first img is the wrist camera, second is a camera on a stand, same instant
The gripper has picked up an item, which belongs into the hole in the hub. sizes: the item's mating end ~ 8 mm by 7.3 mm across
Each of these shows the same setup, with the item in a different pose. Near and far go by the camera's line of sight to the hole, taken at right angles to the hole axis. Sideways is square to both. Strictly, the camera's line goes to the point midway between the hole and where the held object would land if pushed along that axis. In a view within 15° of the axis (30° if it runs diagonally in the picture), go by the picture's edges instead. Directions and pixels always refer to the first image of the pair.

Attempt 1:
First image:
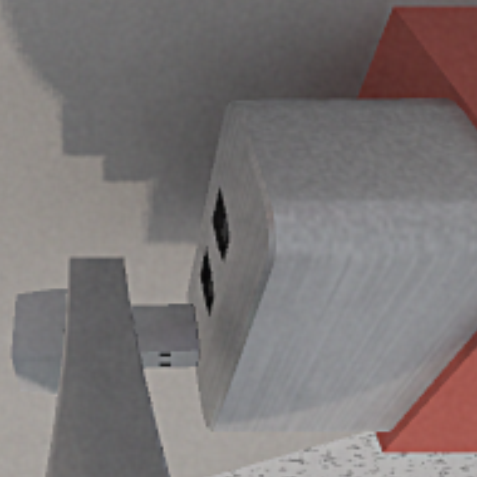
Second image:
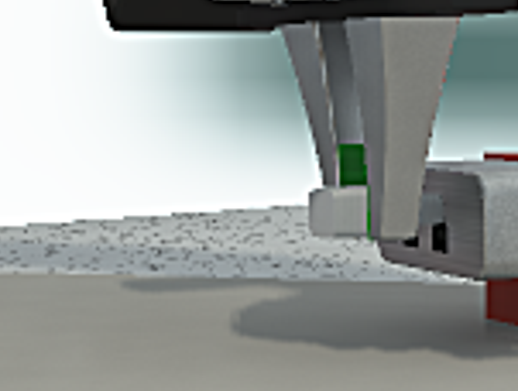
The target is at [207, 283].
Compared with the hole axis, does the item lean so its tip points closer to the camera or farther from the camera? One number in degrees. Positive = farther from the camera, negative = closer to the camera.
-2.8

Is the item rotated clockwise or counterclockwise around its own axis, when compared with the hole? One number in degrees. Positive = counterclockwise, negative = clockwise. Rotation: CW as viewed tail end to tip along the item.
2.0

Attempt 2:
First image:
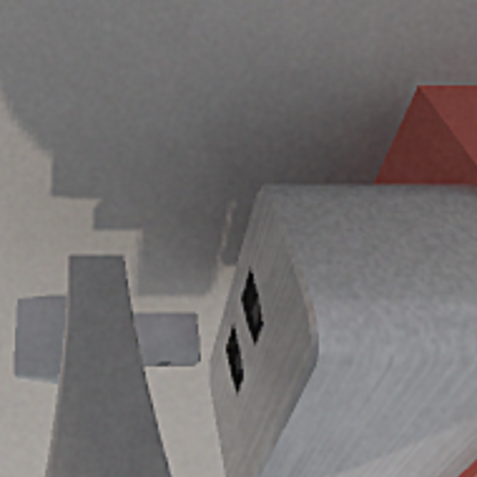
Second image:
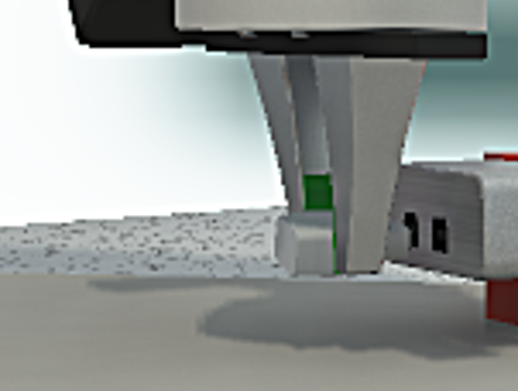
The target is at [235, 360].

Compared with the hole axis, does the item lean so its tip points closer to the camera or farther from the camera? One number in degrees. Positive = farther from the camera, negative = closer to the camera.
0.0

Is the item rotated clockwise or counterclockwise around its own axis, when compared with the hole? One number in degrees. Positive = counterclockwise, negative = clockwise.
-18.8

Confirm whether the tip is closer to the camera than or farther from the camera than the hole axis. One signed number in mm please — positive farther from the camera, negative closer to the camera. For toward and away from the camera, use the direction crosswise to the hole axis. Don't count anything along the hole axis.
-4.0

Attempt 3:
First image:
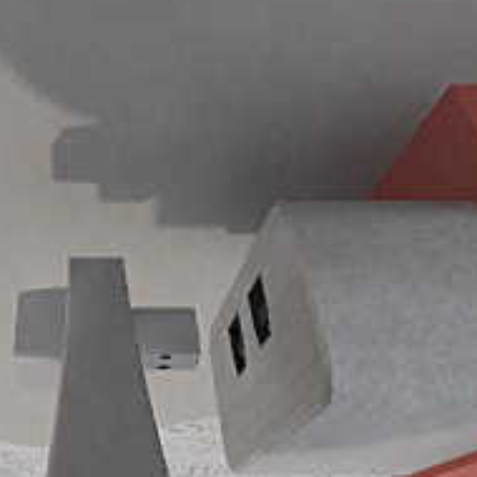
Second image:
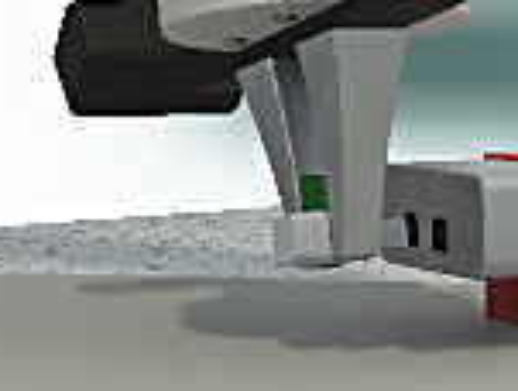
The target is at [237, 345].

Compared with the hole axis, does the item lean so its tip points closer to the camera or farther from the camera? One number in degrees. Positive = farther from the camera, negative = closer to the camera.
0.0

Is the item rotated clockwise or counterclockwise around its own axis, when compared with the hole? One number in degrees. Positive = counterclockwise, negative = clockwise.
10.3

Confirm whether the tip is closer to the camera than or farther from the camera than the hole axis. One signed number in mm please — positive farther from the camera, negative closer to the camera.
-4.2

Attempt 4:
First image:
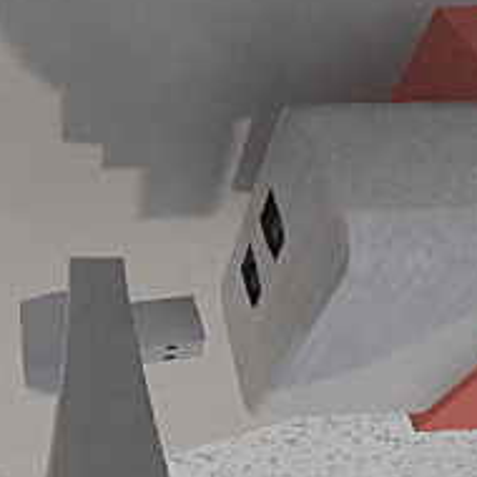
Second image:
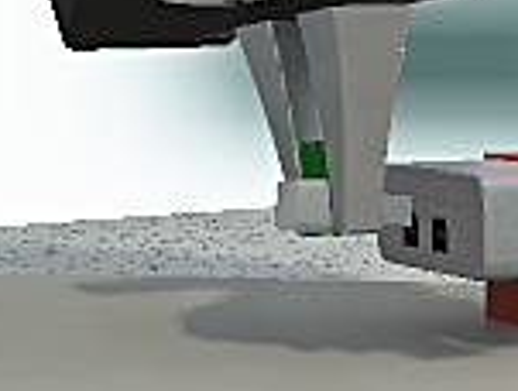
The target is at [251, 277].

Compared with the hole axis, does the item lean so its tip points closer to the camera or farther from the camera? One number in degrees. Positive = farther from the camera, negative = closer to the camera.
2.4

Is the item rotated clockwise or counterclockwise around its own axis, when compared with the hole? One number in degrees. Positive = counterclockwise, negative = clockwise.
4.8

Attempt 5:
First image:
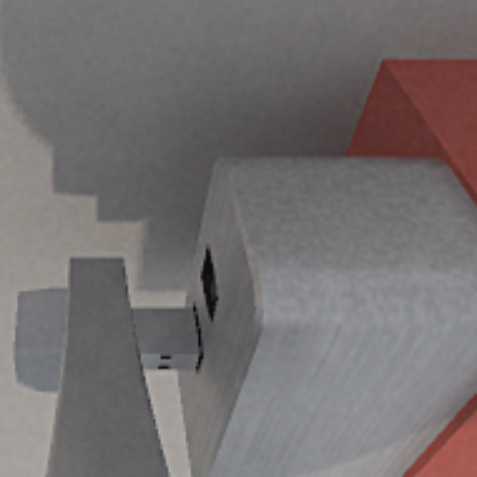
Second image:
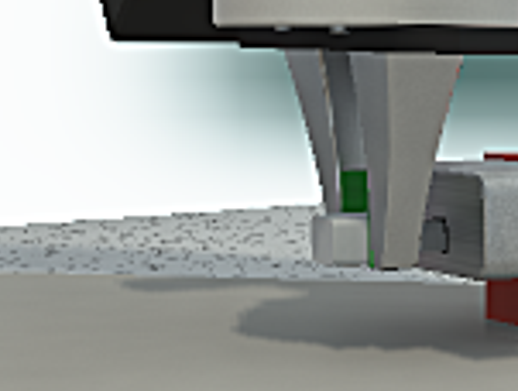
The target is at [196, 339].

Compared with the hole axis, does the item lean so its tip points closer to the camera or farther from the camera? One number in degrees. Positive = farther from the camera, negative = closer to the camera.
0.0

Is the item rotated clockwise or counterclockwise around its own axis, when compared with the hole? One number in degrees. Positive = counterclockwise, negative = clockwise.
0.0

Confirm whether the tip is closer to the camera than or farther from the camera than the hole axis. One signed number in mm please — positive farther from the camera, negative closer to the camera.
0.0

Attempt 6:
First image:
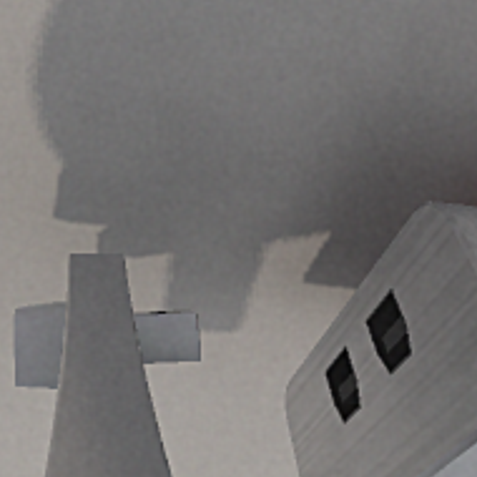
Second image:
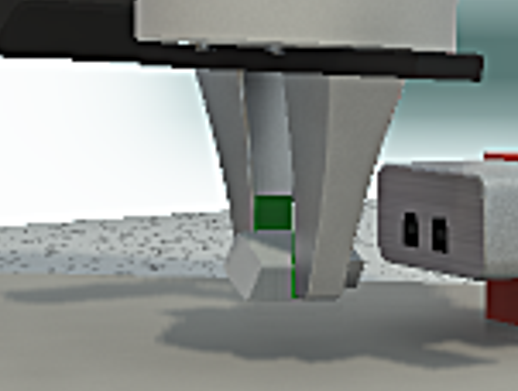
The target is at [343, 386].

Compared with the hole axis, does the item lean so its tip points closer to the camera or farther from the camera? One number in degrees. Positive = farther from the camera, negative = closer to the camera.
-7.5

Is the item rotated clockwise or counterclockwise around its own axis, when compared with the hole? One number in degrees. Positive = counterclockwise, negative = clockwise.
-31.6

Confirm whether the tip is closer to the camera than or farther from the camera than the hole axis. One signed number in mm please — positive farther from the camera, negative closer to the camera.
4.1
